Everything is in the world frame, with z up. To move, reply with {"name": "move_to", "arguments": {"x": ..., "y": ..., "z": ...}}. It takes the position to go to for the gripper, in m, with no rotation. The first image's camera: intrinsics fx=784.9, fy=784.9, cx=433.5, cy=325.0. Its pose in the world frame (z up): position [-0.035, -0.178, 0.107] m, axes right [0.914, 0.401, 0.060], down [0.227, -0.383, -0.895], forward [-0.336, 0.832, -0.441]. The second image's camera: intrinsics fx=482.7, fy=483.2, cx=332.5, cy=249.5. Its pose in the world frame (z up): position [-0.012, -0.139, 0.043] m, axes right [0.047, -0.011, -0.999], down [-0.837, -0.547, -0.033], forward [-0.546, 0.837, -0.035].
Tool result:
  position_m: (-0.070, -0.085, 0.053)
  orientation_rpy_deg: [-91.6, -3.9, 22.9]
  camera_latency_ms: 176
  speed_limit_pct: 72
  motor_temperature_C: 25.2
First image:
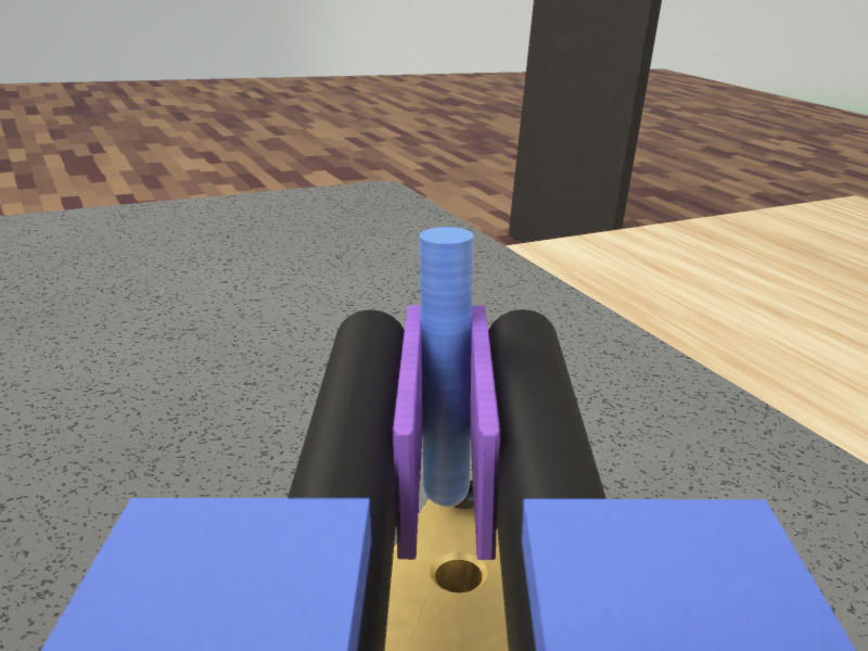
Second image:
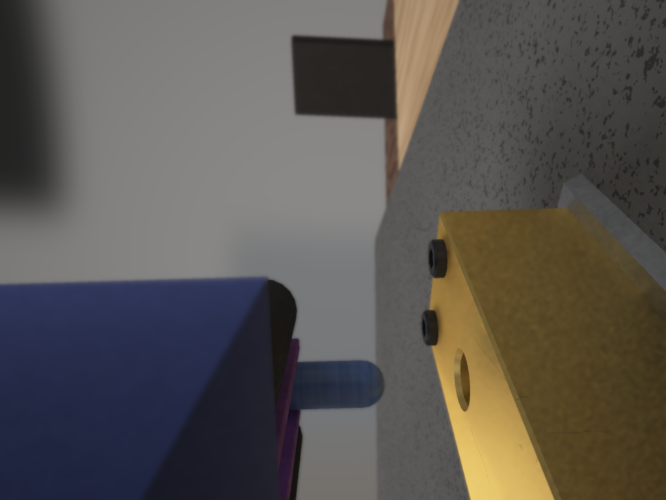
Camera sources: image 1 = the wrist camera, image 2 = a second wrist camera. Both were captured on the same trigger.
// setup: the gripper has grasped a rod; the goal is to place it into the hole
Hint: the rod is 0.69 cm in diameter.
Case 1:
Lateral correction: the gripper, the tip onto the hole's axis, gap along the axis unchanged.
{"name": "move_to", "arguments": {"x": -0.067, "y": -0.087, "z": 0.053}}
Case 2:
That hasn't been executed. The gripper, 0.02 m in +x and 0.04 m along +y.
{"name": "move_to", "arguments": {"x": -0.050, "y": -0.045, "z": 0.053}}
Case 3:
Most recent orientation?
[-91.6, -3.9, 22.9]
